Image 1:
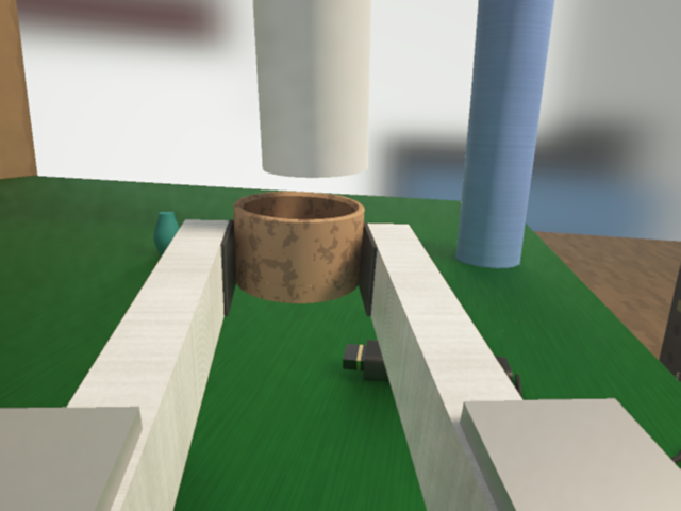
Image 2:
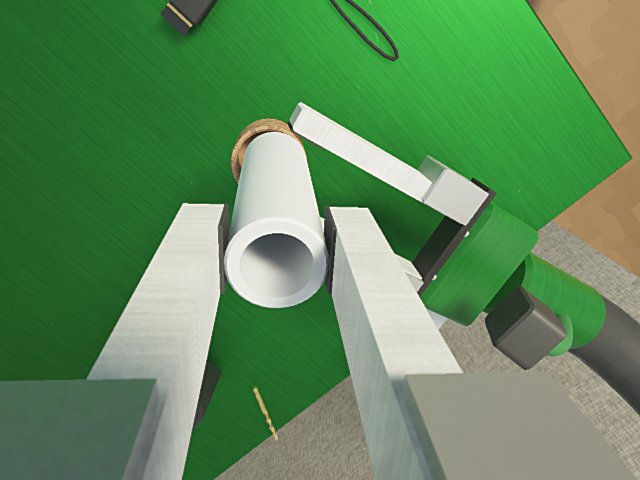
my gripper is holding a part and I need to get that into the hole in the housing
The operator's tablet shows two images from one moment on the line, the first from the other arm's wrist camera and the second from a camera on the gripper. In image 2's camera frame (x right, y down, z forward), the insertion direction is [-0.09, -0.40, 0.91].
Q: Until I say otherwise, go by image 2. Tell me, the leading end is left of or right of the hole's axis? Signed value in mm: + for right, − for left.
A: +3

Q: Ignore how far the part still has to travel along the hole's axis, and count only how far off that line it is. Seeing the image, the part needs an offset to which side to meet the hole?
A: The left

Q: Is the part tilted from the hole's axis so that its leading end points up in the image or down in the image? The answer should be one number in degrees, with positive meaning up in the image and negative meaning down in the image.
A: +3

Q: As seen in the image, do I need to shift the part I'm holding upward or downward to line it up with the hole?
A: downward

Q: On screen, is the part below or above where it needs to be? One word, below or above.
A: above

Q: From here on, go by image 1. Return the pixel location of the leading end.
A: (315, 167)

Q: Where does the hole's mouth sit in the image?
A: (299, 204)

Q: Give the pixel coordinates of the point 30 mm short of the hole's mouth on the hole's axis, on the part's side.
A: (301, 100)

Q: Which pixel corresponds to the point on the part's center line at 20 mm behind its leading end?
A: (314, 95)

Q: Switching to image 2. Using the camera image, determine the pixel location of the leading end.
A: (274, 163)

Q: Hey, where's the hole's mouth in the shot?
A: (269, 164)

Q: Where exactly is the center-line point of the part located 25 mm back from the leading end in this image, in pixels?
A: (275, 180)

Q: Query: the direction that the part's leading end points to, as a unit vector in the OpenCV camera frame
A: [-0.09, -0.45, 0.89]

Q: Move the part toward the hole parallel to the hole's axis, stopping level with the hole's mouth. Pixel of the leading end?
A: (274, 157)

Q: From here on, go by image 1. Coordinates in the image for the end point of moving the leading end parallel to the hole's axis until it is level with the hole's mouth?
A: (314, 205)

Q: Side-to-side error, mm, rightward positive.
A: 4 mm
